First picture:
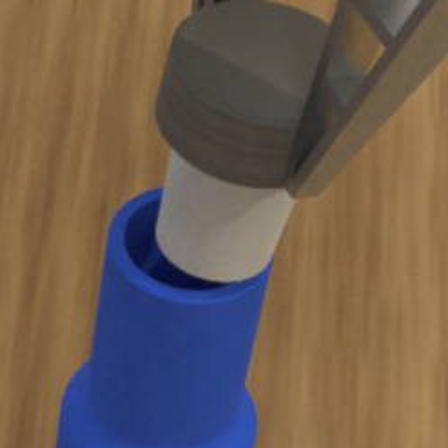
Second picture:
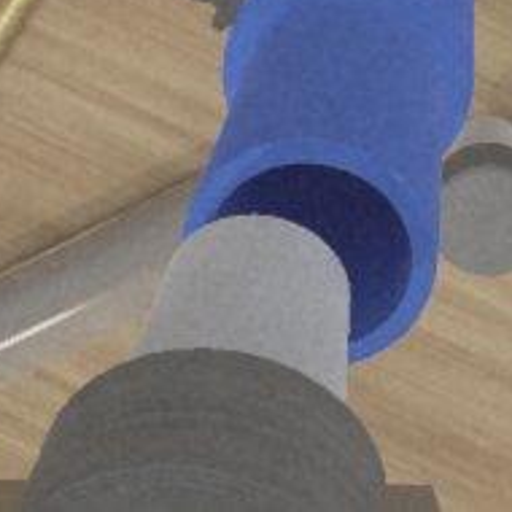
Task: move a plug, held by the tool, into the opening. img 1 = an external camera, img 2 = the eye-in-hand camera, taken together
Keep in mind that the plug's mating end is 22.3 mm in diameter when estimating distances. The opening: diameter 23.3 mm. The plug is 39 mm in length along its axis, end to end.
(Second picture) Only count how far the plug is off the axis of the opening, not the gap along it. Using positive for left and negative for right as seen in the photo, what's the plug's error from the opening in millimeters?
+4.6 mm

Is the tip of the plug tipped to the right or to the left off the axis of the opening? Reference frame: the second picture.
left

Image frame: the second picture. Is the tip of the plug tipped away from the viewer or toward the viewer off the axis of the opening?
toward

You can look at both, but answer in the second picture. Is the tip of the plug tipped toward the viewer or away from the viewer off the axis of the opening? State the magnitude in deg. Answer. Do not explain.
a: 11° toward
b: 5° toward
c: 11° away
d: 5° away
b

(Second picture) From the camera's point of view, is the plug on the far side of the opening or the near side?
The far side

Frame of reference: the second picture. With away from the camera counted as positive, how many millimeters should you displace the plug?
-2.6 mm

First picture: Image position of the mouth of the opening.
(190, 241)

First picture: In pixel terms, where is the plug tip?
(214, 240)

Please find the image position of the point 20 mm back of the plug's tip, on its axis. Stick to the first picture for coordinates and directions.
(241, 149)

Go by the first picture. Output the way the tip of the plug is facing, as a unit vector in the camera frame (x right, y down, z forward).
[-0.11, 0.60, 0.79]

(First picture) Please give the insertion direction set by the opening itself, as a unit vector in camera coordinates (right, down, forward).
[-0.02, 0.58, 0.82]

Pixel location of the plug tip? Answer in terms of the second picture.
(257, 293)

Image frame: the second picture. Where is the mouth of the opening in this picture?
(308, 258)

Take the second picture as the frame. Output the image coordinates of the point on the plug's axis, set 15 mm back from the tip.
(233, 399)

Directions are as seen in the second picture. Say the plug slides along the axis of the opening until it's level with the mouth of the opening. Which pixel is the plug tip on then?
(264, 268)

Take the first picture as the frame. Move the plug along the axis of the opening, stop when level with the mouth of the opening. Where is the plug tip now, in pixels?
(210, 259)

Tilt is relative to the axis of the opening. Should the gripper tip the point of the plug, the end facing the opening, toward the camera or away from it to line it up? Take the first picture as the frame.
Away from it
